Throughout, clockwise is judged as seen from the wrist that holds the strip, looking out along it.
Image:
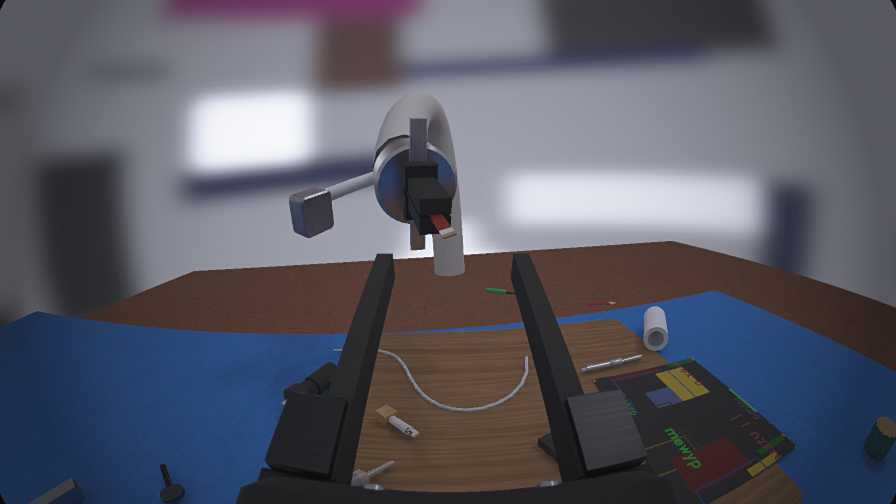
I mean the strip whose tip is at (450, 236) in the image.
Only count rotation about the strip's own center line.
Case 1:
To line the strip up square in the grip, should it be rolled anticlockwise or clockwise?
Anticlockwise
